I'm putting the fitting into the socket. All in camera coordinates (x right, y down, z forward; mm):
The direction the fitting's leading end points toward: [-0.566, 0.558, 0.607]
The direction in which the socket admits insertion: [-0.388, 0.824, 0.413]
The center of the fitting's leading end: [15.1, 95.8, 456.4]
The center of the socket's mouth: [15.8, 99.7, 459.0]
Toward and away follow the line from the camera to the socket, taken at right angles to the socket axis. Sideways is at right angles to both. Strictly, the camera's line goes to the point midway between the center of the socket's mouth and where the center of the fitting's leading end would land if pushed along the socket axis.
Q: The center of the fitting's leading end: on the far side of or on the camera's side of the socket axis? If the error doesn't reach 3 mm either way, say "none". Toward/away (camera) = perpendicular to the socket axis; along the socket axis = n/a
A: none
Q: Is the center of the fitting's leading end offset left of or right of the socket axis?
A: Left
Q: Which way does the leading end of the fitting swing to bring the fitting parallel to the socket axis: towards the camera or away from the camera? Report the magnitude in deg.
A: Towards, 12°
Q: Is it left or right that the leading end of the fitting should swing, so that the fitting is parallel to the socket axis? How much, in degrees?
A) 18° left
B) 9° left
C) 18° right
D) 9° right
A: C
